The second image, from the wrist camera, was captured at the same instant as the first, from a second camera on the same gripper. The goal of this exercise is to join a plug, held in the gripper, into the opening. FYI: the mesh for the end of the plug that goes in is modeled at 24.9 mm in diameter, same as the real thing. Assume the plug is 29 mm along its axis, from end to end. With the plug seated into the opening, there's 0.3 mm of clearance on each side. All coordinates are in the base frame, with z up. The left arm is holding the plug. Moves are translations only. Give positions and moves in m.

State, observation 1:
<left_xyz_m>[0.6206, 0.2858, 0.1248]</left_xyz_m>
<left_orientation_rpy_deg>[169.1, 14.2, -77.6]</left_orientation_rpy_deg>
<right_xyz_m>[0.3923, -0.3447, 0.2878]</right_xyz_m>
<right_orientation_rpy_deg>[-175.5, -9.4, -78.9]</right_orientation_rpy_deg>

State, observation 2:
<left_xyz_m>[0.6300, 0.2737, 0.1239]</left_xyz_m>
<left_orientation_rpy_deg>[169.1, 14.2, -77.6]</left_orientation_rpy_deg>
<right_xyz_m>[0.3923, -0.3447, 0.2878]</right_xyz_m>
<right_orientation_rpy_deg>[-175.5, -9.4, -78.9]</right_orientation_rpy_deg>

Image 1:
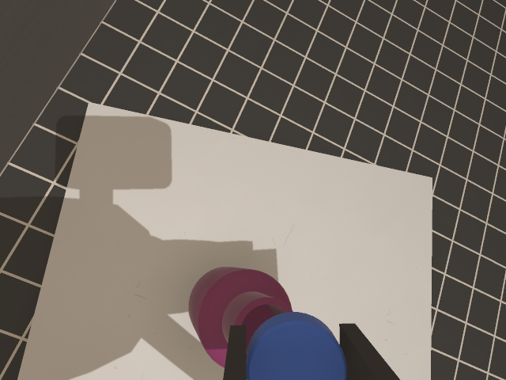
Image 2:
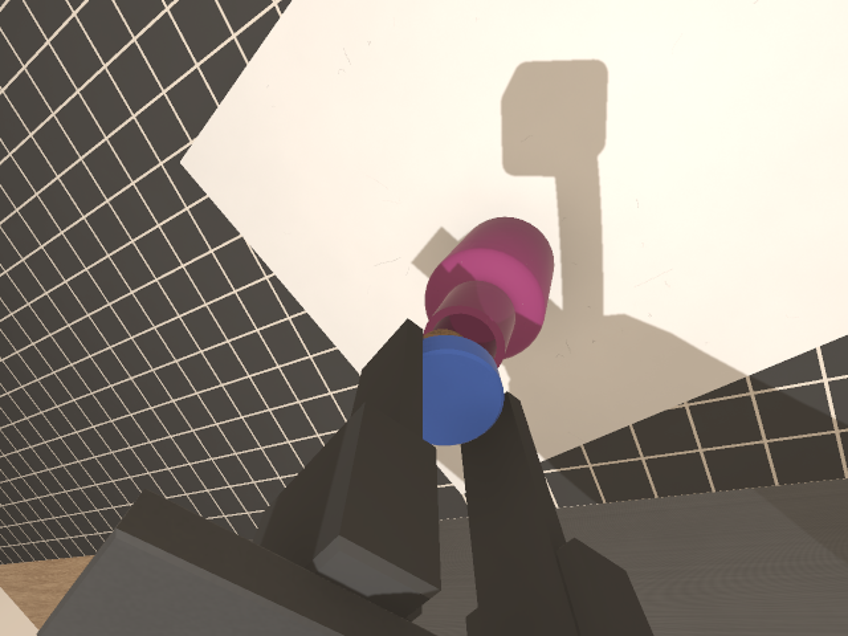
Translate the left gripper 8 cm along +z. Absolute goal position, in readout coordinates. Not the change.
[0.6300, 0.2737, 0.2039]

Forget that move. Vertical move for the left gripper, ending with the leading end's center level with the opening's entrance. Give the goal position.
[0.6300, 0.2737, 0.1100]

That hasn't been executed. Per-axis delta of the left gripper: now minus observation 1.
[0.0094, -0.0121, -0.0009]

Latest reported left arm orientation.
[169.1, 14.2, -77.6]
